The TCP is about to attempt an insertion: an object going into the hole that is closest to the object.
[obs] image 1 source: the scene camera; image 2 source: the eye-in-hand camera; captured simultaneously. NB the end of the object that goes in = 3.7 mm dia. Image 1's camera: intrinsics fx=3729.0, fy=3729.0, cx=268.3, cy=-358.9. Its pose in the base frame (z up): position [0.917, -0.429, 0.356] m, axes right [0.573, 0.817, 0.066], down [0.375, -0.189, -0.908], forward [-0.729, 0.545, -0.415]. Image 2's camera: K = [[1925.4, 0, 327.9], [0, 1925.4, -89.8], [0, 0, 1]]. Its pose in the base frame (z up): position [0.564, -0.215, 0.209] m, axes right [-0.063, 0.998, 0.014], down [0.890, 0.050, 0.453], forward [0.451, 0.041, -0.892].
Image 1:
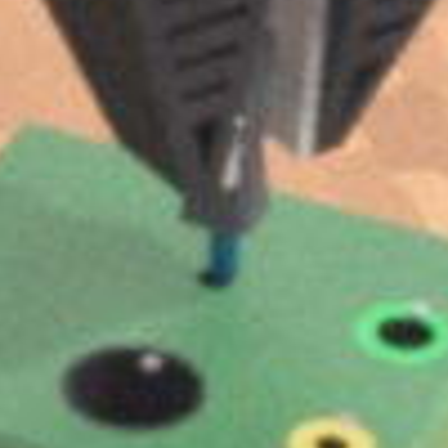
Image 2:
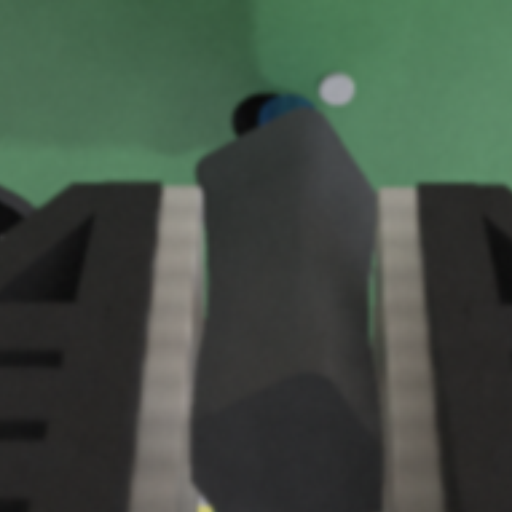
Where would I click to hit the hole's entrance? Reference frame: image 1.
[214, 279]
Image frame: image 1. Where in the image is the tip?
[222, 272]
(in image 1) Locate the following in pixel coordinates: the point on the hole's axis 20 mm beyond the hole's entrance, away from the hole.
[225, 131]
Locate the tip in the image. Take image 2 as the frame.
[289, 119]
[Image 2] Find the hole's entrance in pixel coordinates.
[266, 121]
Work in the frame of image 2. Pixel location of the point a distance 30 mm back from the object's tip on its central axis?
[288, 450]
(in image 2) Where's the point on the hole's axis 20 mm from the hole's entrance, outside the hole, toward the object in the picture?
[260, 337]
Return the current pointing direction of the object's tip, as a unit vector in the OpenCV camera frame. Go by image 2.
[-0.02, -0.41, 0.91]
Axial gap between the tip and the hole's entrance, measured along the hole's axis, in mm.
0.2 mm
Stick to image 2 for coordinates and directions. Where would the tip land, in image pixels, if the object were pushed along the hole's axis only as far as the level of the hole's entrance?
[289, 117]
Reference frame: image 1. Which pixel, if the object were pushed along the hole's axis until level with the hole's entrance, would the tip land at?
[222, 274]
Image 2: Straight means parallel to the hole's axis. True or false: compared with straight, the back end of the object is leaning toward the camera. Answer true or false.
true
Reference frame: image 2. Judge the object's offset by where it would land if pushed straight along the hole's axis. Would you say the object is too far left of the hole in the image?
No
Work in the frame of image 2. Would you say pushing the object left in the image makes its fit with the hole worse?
No
